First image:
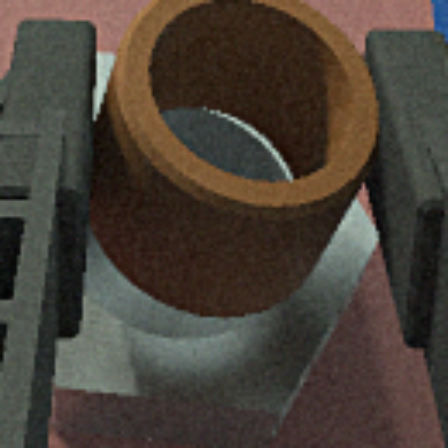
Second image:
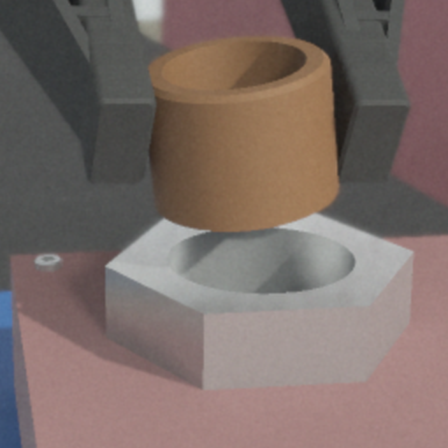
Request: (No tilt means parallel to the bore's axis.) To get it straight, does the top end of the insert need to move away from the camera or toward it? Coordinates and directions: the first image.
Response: Toward
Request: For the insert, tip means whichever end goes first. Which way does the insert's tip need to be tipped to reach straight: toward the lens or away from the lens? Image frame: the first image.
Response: Away from the lens, by 4.1°.
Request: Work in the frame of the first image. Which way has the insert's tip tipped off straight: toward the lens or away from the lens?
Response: Toward the lens, by 4.1°.
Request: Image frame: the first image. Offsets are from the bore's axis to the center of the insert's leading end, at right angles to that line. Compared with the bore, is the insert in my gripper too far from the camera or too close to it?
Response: It's too close to the camera.
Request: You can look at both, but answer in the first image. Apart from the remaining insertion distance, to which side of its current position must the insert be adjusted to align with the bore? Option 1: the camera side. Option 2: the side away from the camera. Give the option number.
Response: 2
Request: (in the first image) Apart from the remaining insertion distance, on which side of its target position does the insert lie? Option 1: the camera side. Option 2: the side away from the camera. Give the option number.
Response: 1
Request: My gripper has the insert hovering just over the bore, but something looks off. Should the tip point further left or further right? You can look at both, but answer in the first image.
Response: Further right.
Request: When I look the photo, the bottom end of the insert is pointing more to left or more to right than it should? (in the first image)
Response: left
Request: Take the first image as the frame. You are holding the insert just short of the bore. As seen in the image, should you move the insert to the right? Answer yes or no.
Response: No
